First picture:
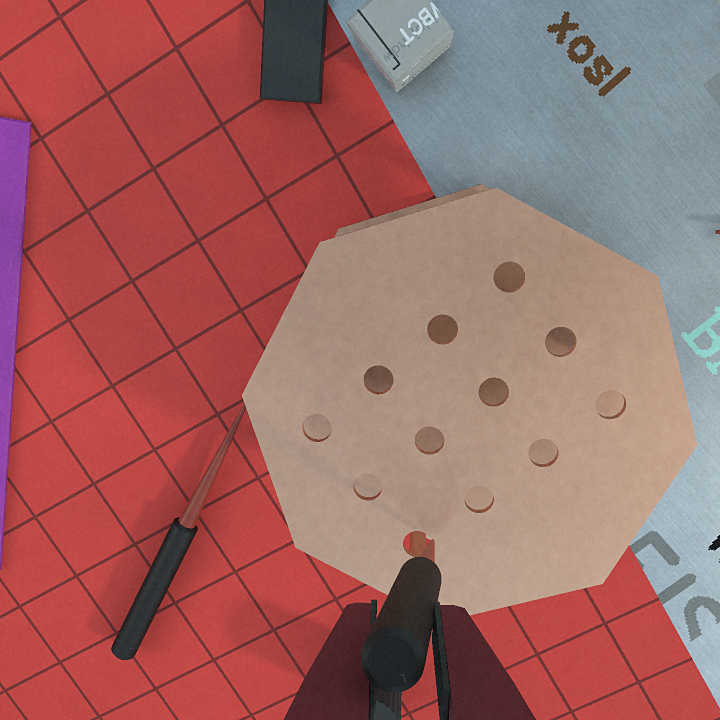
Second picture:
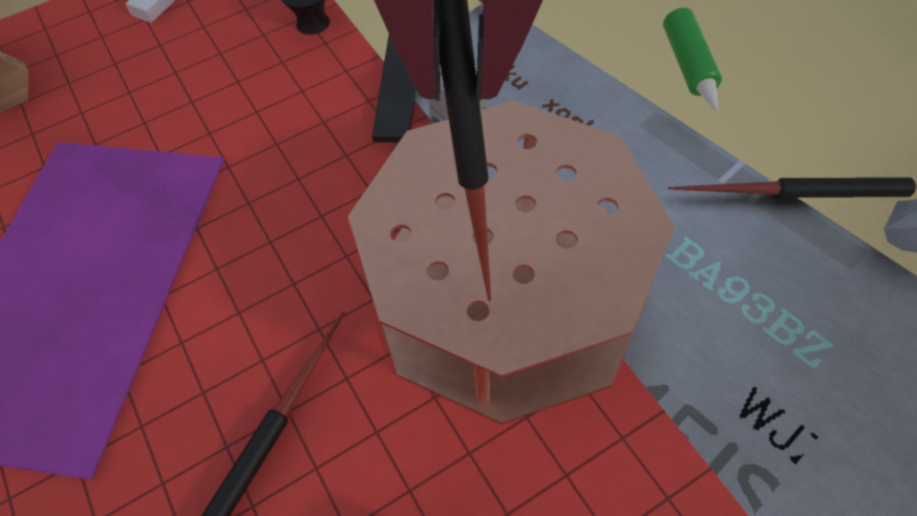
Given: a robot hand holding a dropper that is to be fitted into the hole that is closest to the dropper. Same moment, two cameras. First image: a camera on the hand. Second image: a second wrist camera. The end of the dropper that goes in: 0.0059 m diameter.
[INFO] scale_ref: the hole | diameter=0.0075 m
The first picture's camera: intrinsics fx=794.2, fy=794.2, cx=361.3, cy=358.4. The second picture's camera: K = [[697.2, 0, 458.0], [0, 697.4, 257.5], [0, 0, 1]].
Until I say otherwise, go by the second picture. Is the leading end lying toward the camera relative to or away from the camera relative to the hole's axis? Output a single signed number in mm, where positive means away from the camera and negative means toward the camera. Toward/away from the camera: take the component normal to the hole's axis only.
+2.3
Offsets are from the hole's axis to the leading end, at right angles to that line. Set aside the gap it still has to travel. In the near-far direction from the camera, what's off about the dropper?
It's too far from the camera.
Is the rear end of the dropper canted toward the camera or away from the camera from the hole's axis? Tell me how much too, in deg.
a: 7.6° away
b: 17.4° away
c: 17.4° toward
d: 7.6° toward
b
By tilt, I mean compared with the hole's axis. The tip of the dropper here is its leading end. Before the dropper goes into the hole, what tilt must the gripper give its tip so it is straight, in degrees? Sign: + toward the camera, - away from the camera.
-17.4°
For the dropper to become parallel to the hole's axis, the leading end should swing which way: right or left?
Left
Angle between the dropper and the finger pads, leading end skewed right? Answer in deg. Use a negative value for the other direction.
+7.2
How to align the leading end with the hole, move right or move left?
Left
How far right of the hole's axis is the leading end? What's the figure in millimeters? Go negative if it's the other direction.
+3.9
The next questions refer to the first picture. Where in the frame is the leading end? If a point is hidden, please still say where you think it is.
[432, 541]
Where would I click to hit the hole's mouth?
[417, 544]
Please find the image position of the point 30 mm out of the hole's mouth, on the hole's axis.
[416, 604]
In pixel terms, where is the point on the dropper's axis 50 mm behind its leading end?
[419, 581]
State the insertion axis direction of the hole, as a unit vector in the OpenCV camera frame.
[0.07, -0.23, 0.97]
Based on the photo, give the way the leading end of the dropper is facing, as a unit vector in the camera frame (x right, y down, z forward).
[0.14, 0.07, 0.99]
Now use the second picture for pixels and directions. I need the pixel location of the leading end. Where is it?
[489, 299]
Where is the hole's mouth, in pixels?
[478, 310]
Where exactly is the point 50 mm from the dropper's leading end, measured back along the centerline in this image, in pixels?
[472, 172]
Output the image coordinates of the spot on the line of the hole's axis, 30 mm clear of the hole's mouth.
[475, 263]
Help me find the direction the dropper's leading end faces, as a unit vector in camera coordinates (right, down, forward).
[0.13, 0.74, 0.66]
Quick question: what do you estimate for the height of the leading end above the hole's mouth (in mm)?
2.8 mm
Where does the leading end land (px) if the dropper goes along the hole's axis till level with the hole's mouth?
[489, 303]
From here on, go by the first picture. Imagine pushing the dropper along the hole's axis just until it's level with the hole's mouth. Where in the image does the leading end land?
[432, 536]
